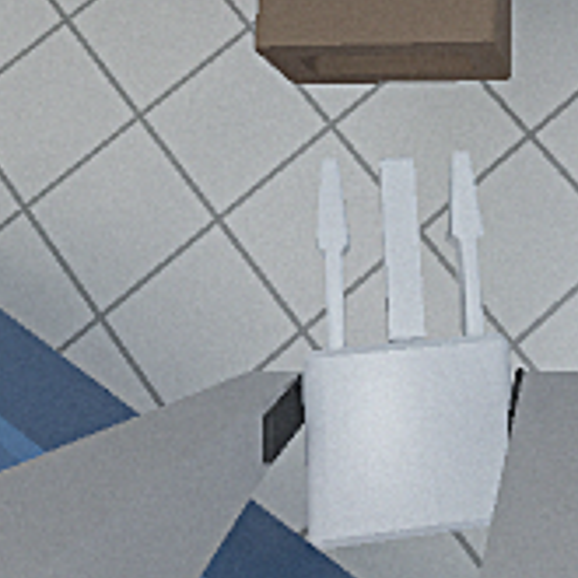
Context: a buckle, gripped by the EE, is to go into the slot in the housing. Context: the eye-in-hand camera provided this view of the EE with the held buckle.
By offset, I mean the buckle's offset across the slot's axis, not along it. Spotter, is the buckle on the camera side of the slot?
No

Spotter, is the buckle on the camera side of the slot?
No

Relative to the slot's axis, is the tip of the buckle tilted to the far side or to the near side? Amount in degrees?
far side, 2 degrees

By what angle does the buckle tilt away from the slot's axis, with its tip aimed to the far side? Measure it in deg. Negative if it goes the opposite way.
2

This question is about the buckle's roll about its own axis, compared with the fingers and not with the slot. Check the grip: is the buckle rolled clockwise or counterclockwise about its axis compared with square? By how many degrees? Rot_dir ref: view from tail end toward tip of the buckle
clockwise, 12 degrees

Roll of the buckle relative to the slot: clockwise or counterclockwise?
clockwise

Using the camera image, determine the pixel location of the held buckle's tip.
(395, 162)

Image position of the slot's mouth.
(387, 64)

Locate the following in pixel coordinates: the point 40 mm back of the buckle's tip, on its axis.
(414, 482)

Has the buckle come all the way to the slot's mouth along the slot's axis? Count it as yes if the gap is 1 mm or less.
no

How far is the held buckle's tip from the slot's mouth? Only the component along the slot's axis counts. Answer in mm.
11.3 mm

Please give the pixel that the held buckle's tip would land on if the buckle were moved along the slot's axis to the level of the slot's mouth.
(399, 81)

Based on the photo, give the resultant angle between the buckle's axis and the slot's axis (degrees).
6 degrees
